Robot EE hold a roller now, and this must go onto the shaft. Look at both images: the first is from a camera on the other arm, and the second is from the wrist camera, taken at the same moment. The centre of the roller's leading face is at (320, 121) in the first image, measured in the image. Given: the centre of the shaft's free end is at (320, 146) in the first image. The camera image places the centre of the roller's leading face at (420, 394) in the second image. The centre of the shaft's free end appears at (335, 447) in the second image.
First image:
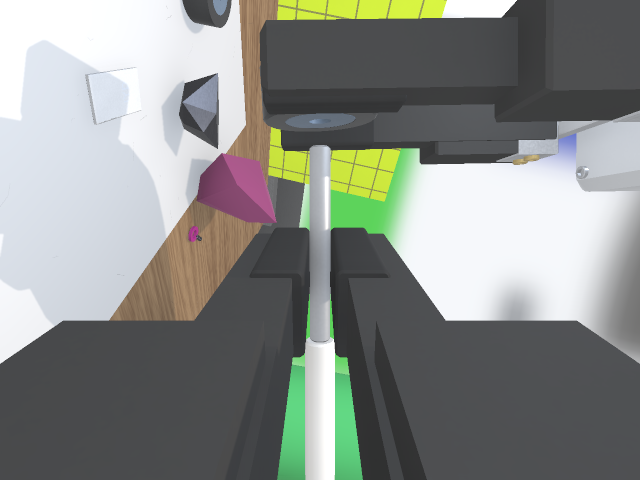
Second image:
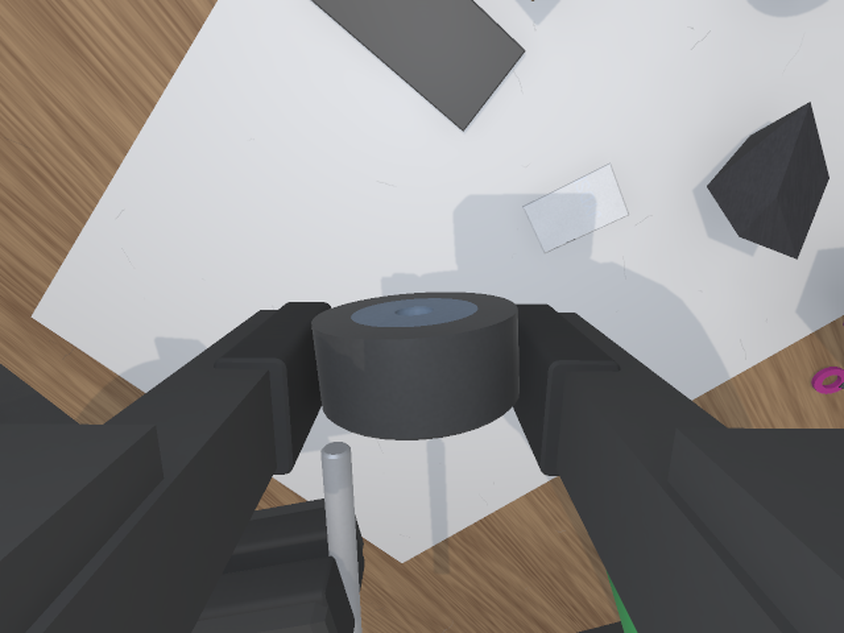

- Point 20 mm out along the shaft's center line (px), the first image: (320, 75)
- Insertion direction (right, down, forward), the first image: [0.00, 1.00, 0.06]
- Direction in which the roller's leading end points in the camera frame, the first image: [0.05, 0.99, 0.12]
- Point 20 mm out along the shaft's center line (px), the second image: (329, 356)
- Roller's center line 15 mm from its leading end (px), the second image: (415, 320)
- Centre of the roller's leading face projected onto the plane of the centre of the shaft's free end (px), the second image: (421, 448)
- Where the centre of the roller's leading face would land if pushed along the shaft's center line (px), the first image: (320, 157)

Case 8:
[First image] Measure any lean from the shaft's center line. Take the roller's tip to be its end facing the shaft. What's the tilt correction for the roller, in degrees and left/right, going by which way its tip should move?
3° left

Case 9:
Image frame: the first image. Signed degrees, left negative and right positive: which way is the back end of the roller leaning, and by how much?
-3°

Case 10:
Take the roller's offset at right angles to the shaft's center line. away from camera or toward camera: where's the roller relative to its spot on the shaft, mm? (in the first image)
away from camera, 17.5 mm

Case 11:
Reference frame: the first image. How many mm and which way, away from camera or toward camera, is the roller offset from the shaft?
17.5 mm away from the camera.

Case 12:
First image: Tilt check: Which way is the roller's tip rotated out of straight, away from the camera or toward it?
The tip is rotated 3° away from the camera.

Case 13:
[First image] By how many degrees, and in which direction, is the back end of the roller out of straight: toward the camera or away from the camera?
3°, toward the camera
